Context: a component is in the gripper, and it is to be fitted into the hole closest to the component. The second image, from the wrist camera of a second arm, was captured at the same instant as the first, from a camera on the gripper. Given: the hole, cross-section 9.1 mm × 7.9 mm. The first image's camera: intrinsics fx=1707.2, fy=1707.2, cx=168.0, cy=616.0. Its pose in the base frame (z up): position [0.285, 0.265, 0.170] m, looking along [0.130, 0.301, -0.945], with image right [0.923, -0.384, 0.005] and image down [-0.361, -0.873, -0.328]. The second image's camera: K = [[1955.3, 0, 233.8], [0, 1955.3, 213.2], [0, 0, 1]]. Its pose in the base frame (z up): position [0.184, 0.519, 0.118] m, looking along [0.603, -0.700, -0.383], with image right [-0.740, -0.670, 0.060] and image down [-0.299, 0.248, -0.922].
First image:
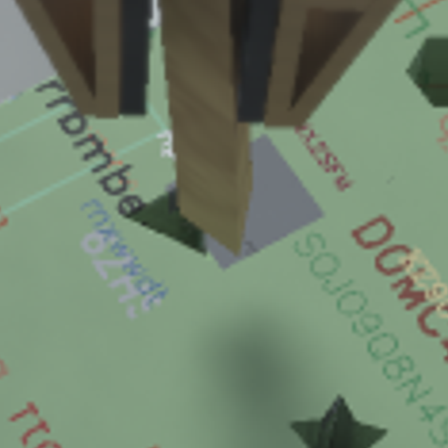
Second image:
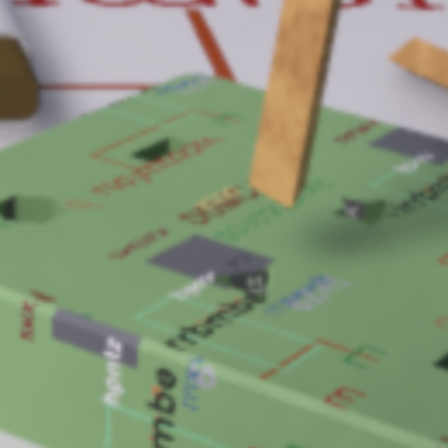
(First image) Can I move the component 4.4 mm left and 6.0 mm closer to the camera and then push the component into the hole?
Not yet. That move goes the wrong way. Tilt the component's back end 3° right and 5° farther from the camera, pivoting on its tip. Roll it 12° counterclockwise, as seen from its back end. Move the component 4.4 mm left and 6.0 mm farther from the camera. Then slide it straight in.
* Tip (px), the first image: (223, 221)
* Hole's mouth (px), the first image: (179, 215)
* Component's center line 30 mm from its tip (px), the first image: (214, 42)
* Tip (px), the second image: (281, 195)
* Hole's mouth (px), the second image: (246, 280)
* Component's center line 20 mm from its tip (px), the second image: (310, 43)
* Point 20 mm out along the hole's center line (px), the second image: (256, 126)
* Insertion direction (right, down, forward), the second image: [-0.06, 0.92, 0.38]
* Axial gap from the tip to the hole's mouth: 8.8 mm
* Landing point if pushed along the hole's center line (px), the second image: (276, 260)
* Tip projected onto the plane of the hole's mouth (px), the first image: (220, 268)
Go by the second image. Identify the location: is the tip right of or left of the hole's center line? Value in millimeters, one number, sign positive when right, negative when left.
+3.5
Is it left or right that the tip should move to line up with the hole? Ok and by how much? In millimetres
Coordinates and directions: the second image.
Left, 3.5 mm
